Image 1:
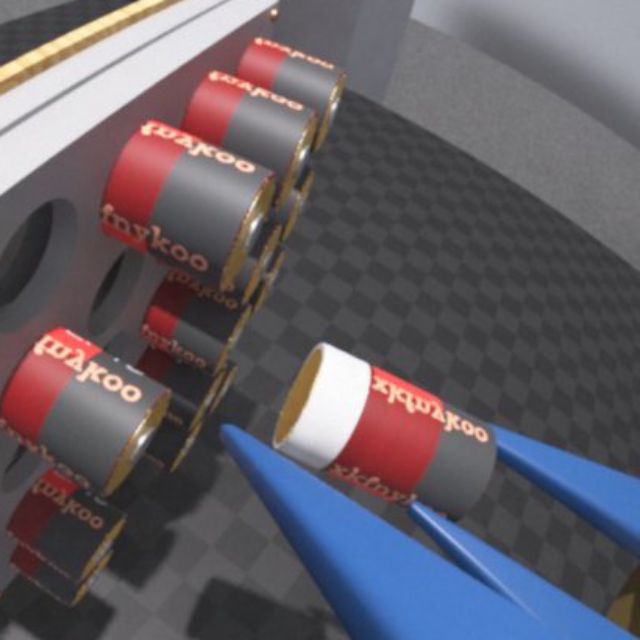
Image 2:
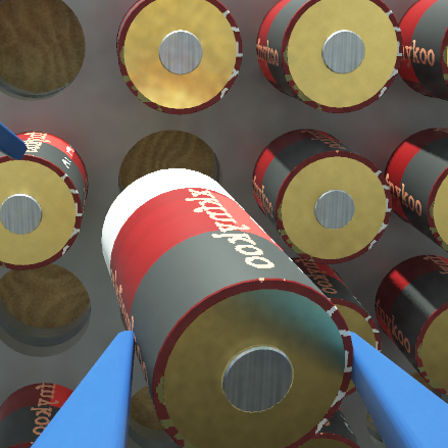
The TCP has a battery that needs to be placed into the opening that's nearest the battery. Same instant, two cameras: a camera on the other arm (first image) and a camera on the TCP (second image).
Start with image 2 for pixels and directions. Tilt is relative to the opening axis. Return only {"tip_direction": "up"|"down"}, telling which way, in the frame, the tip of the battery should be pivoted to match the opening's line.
{"tip_direction": "down"}
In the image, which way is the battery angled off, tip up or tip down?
Tip up
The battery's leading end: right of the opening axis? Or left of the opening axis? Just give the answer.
Left
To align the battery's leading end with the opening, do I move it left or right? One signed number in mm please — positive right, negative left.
4
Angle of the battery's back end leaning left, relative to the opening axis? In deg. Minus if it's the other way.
-9
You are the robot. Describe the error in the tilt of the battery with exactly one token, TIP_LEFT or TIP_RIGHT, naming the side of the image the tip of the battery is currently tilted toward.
TIP_LEFT
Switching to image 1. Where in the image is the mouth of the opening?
(117, 290)
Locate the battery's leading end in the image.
(298, 395)
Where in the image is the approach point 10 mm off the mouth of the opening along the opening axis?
(144, 304)
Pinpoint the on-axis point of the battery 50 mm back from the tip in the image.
(437, 461)
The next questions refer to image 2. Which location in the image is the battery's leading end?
(171, 235)
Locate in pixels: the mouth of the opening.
(170, 181)
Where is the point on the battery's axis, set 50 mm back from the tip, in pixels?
(235, 341)
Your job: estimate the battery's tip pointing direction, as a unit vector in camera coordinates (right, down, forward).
[-0.20, -0.28, 0.94]
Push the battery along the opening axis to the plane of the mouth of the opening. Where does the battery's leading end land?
(157, 173)
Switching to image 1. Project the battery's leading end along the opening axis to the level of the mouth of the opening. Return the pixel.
(110, 292)
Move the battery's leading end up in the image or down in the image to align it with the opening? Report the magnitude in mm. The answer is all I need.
Up, 1 mm
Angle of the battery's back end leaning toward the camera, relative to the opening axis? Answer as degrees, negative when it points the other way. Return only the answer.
-8
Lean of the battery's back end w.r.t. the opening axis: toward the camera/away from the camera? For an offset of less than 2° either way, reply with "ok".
Away
